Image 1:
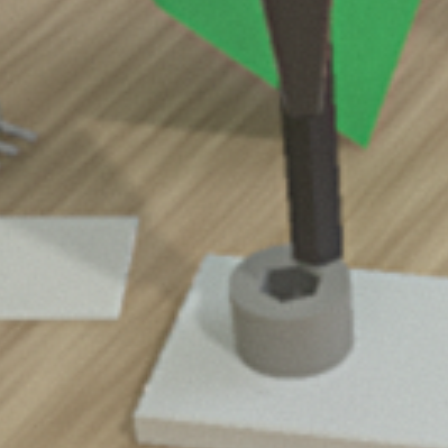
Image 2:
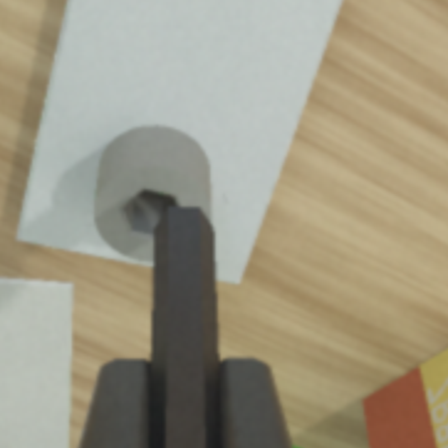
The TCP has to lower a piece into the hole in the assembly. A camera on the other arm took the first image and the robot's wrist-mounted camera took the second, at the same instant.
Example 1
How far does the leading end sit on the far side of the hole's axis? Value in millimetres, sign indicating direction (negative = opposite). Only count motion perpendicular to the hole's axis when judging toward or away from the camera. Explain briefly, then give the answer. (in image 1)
Image 1: leading end at (317, 252), hole at (289, 281)
Image 2: leading end at (184, 225), hole at (152, 215)
Let g be the gap along the axis, d the offset away from image 1's camera, and s the offset to the right in image 1
s ≈ 4.4 mm
In image 1 it looks 3.7 mm out along the axis: 0.79 g + 0.61 d - 0.01 s = 3.7
In image 2 it looks 4.5 mm across the axis (right is positive): -1.0 d - 0.08 s = 4.5
Solving: g = 8.5 mm, d = -4.9 mm
Answer: -4.9

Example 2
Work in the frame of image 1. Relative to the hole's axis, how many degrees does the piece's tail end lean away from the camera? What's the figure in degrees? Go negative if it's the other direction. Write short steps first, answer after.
If it were straight, the piece would be seen about 53° from end-on
It's seen about 53° from end-on
Its tail end leans 53 - 53 = 0°
Answer: 0

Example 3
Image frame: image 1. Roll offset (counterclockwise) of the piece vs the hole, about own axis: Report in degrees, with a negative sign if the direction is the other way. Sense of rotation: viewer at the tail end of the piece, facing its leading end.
15
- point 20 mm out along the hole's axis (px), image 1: (279, 167)
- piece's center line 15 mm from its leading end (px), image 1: (312, 165)
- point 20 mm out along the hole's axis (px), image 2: (149, 303)
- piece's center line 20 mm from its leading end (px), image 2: (184, 318)
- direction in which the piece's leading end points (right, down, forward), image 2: [-0.01, -0.59, 0.81]
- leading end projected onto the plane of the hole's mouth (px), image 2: (184, 190)
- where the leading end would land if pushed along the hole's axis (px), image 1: (321, 299)
